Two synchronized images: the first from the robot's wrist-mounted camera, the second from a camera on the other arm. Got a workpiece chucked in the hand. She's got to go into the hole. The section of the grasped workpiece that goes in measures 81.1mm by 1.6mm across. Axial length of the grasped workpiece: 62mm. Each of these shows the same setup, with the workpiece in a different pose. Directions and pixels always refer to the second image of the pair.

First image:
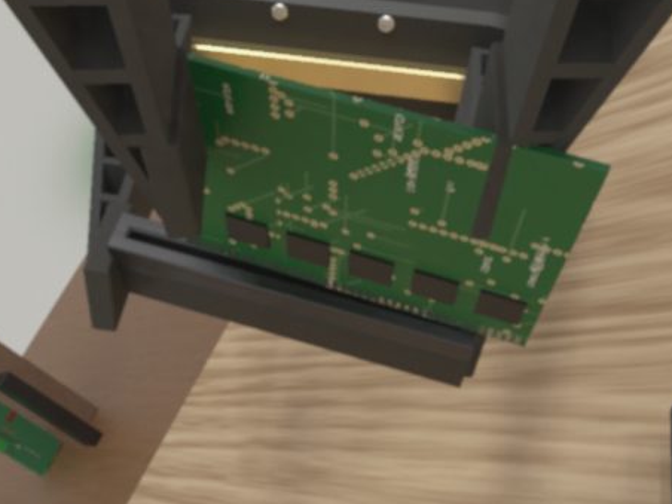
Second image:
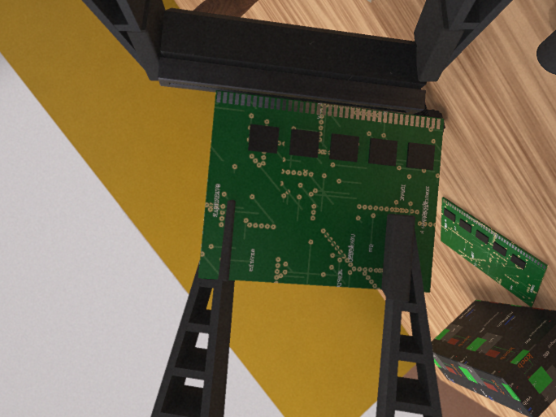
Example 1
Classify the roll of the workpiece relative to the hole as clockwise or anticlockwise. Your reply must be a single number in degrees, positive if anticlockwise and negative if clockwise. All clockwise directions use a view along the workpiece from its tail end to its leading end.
-2
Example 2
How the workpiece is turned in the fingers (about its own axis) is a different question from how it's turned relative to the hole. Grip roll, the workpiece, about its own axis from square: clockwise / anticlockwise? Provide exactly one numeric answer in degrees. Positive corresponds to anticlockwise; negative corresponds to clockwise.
-19
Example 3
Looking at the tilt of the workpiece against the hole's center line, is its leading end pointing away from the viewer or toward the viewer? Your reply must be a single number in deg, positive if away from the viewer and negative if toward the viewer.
0
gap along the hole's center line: 0.7 mm

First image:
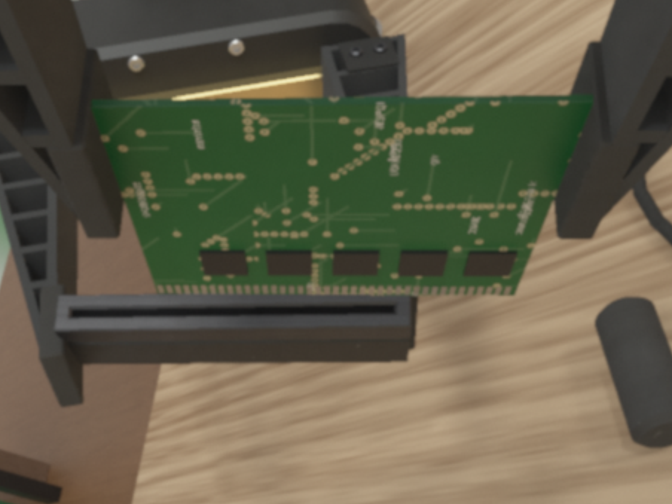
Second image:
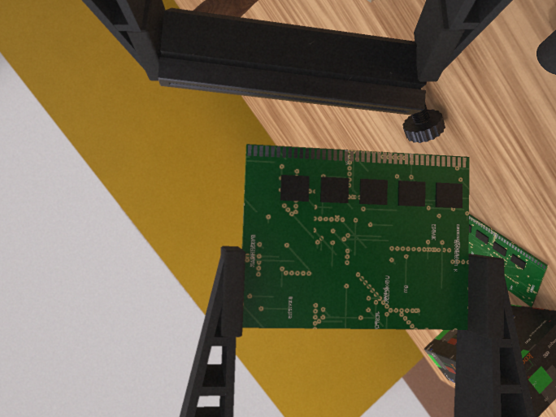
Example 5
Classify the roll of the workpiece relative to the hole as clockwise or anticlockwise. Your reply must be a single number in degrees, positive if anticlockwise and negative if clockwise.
0
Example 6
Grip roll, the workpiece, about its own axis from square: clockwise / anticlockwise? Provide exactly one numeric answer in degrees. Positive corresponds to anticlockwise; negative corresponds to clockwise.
0
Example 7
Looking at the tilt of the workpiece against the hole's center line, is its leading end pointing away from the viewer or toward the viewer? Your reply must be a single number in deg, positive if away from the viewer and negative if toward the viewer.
1
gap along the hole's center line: 14.9 mm

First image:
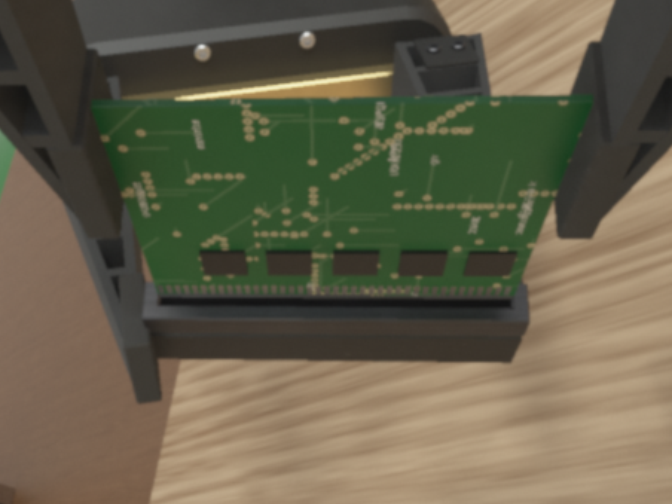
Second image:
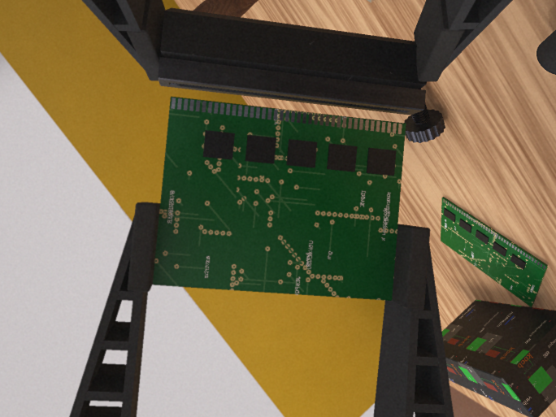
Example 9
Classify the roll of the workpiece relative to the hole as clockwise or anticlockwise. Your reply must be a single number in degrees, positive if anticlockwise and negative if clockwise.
0
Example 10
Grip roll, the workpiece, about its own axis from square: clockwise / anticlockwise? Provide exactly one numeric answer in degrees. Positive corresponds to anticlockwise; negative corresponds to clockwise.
0
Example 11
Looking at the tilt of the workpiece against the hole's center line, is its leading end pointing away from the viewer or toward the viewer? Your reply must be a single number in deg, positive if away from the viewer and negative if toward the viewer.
0
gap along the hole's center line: 4.2 mm

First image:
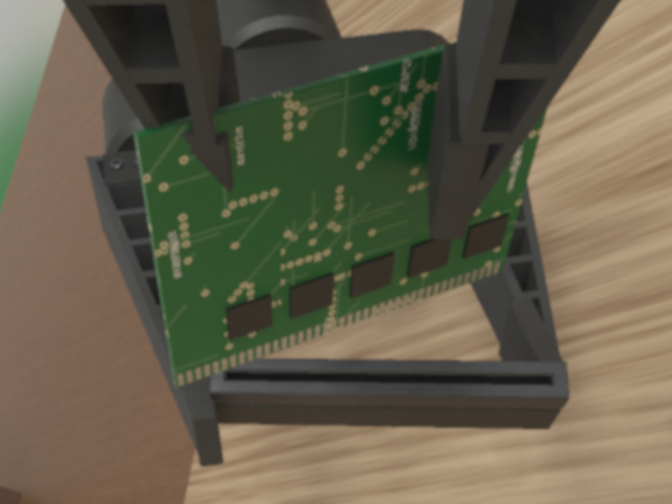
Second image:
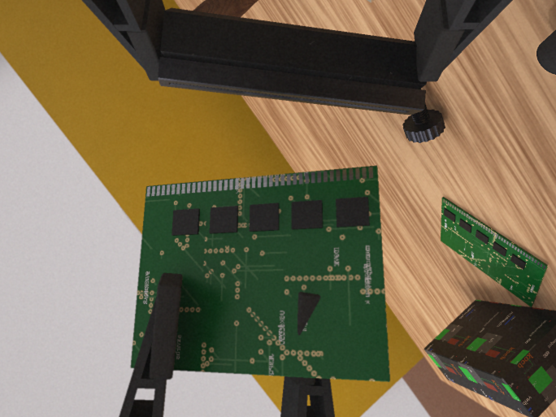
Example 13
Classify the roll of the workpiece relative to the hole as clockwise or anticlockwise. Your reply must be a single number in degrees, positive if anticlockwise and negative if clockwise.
27
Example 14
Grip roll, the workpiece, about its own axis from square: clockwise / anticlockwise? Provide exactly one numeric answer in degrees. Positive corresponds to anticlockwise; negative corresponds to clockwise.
28
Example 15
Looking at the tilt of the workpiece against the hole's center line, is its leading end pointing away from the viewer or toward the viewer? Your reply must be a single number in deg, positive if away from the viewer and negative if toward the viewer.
15
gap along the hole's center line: 27.9 mm
